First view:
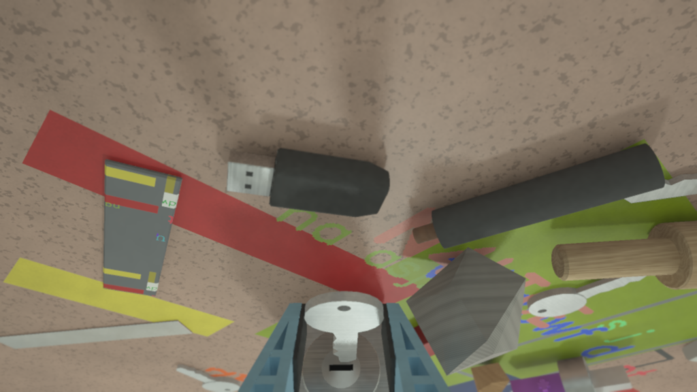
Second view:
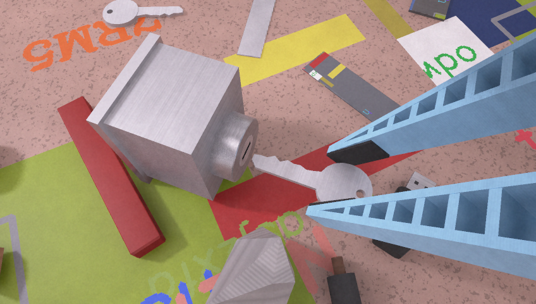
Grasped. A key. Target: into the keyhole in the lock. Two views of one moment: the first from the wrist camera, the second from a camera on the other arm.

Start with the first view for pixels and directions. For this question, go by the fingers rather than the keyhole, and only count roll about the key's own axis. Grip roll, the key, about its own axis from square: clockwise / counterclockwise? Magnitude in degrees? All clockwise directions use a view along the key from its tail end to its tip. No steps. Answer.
0°
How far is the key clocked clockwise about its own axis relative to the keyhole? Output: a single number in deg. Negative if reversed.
1
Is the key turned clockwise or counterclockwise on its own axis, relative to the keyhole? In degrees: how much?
1° clockwise
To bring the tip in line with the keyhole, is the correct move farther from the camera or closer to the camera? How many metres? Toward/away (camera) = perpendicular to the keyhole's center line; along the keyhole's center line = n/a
0.002 m closer
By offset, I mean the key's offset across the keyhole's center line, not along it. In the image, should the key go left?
Yes
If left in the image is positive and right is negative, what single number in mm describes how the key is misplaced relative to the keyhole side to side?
-1 mm
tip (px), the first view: (344, 359)
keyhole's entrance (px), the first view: (341, 367)
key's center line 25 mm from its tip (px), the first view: (344, 334)
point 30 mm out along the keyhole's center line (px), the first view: (340, 339)
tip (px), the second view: (253, 157)
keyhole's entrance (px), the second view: (246, 150)
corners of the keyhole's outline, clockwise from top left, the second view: (250, 141), (250, 143), (242, 160), (242, 158)
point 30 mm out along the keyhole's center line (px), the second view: (309, 172)
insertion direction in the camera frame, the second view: [-0.93, -0.32, 0.17]
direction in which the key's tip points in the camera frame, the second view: [-0.93, -0.32, 0.17]
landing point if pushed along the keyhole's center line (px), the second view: (245, 154)
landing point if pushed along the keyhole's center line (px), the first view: (344, 362)
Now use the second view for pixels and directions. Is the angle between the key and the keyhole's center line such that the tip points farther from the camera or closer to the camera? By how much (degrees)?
0°
